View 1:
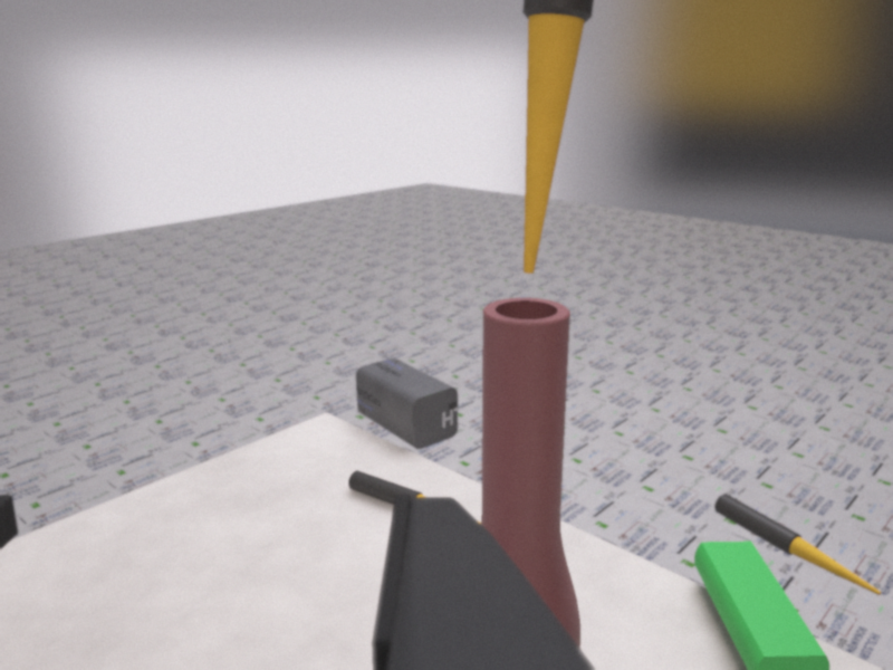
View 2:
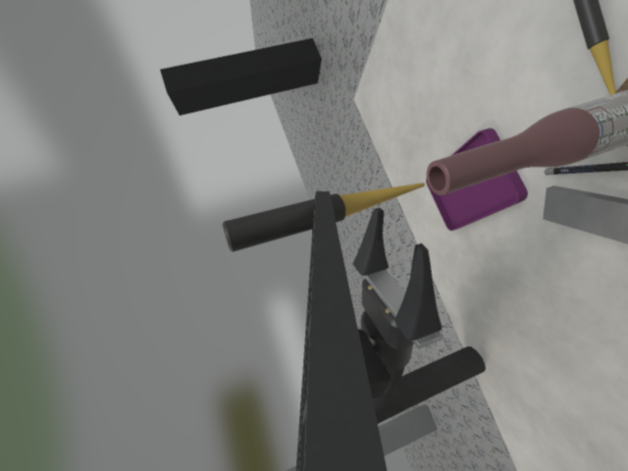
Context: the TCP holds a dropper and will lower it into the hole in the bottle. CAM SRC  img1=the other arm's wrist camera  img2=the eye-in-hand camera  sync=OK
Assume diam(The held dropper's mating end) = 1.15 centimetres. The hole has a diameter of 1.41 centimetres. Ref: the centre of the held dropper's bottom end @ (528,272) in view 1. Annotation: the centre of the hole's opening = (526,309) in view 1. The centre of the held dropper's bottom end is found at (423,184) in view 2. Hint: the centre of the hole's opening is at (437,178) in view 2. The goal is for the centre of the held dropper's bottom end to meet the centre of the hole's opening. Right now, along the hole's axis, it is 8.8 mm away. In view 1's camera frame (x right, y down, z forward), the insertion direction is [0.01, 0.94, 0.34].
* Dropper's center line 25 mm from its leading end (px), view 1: (541,156)
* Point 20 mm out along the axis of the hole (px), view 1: (528,221)
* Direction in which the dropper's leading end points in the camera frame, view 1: [-0.08, 0.97, 0.23]
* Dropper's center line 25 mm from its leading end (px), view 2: (385,194)
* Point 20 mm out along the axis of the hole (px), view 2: (405,188)
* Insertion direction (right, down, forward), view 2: [0.93, -0.31, 0.17]
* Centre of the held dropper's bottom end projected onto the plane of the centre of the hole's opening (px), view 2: (437,180)
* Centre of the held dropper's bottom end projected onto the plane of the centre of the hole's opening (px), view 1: (527,310)
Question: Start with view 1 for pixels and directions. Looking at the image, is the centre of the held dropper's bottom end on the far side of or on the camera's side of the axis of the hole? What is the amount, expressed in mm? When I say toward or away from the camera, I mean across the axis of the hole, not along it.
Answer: 0.9 mm to the camera's side
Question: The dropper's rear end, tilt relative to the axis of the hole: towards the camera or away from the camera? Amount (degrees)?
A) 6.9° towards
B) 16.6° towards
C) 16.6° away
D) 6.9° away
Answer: D
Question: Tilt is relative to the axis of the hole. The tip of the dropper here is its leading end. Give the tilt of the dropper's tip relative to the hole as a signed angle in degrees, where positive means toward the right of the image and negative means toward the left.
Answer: -4.7°
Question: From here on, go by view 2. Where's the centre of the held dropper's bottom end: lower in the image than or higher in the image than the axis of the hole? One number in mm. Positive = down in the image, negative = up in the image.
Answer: +0.9
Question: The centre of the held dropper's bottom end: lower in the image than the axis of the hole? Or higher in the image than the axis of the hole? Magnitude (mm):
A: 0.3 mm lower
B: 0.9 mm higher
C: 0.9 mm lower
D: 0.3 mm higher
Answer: C
